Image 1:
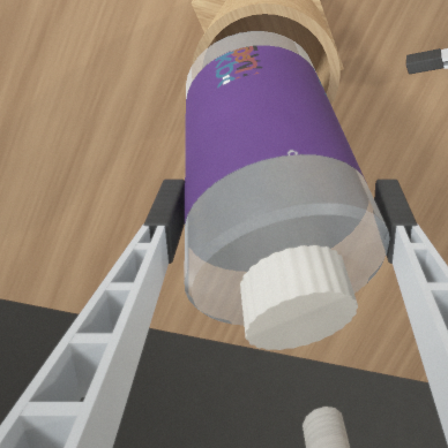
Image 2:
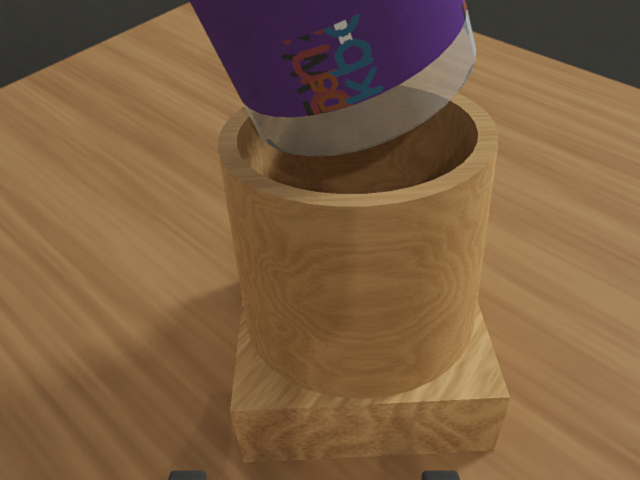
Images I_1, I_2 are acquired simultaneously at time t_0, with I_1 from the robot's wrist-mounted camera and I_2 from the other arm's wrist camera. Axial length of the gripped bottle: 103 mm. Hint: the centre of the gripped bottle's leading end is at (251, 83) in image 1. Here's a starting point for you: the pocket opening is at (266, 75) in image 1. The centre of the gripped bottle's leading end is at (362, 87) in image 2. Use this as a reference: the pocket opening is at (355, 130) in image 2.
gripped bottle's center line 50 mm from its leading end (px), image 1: (268, 165)
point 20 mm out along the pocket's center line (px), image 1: (264, 92)
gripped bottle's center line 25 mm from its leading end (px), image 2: (331, 3)
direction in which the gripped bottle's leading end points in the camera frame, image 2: [0.36, 0.69, 0.63]
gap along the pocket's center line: 9.6 mm
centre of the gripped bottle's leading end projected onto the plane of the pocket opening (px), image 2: (362, 119)
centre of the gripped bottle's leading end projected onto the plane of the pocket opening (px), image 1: (252, 75)
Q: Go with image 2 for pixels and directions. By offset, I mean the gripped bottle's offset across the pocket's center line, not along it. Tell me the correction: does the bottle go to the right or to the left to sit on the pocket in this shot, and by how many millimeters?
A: To the left, 2.1 millimeters
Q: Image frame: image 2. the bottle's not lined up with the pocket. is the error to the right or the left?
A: to the right
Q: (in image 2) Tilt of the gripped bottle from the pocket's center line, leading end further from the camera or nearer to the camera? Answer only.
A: further
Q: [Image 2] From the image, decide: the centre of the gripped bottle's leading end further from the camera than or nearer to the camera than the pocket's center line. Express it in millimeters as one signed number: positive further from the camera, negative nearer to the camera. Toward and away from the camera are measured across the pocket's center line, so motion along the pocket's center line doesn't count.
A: 6.6
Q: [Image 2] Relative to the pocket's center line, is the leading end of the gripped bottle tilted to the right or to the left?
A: right
